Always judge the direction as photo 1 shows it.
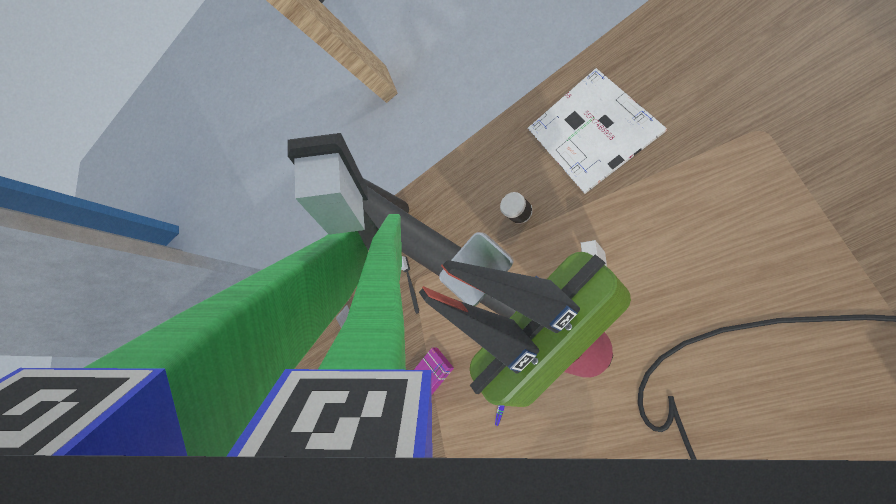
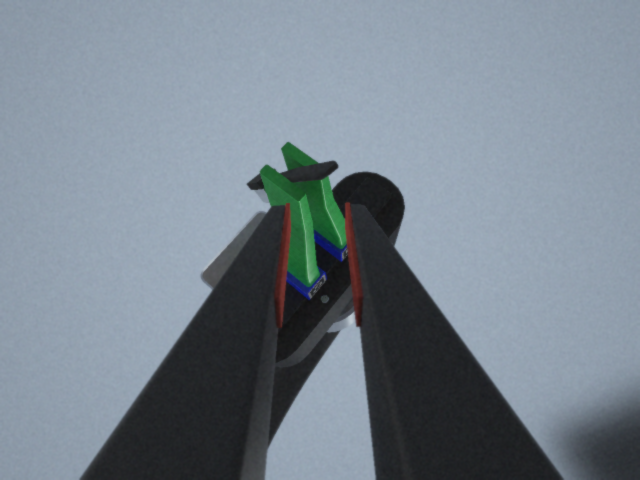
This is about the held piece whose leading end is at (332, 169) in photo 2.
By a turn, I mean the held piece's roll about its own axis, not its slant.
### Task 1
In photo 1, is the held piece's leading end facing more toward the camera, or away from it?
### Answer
Away

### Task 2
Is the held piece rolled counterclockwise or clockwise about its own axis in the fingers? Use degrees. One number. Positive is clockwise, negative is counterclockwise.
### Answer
-8
